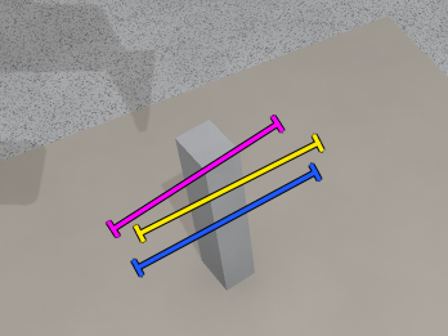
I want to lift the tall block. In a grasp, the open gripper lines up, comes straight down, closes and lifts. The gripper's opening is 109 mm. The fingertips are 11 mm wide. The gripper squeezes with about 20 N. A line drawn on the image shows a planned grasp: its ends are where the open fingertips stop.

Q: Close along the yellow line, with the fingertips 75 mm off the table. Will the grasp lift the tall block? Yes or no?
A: Yes
